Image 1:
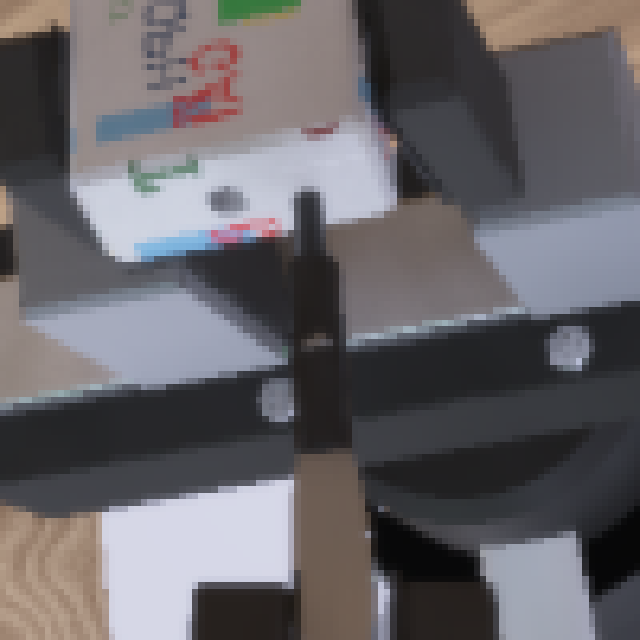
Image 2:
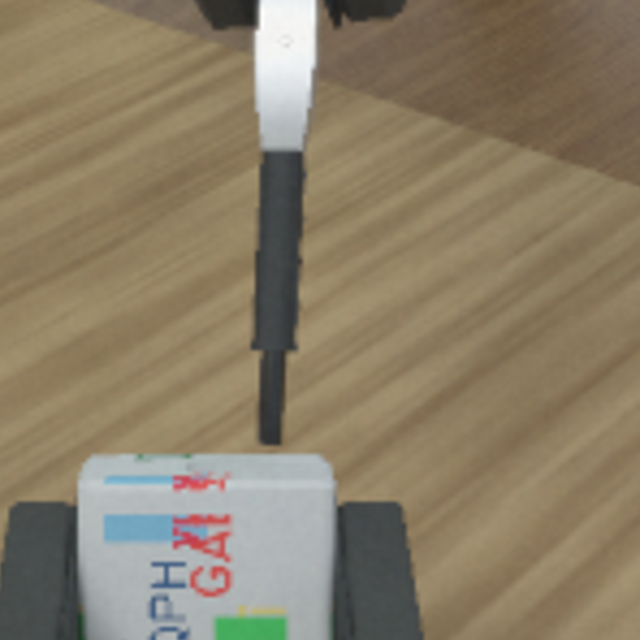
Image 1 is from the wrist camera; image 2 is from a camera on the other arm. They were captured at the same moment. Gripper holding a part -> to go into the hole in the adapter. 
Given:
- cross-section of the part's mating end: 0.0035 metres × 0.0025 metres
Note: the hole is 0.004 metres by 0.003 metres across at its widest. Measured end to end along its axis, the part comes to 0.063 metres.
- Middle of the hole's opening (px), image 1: (227, 201)
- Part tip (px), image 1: (308, 204)
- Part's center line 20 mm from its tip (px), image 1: (321, 382)
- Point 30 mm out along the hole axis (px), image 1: (238, 516)
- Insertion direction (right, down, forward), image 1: [-0.06, -0.84, 0.54]
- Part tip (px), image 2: (269, 444)
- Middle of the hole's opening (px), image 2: (200, 467)
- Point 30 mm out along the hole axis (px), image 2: (199, 164)
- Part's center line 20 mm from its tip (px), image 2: (279, 244)
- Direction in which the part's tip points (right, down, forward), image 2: [-0.05, 1.00, -0.03]
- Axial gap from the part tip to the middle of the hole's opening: 2.2 mm
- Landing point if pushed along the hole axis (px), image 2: (269, 466)
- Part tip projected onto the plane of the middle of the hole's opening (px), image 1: (307, 182)

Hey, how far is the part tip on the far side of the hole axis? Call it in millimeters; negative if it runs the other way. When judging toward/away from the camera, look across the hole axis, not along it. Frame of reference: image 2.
0.6

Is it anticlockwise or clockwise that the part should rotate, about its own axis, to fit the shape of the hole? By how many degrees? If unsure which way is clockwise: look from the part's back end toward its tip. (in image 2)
Hard to tell from this view: probably between 2° anticlockwise and 58° anticlockwise. A closer look or another angle would help.

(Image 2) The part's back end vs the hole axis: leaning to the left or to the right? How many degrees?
3° right

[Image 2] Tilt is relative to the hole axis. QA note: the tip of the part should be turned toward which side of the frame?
Right

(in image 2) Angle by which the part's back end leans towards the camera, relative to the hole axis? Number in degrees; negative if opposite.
-10

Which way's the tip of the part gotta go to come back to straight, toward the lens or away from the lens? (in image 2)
Away

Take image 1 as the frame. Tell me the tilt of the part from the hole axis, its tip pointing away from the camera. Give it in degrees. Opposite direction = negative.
11

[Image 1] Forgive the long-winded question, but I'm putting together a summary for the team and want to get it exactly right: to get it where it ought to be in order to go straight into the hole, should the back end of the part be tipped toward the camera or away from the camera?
Away
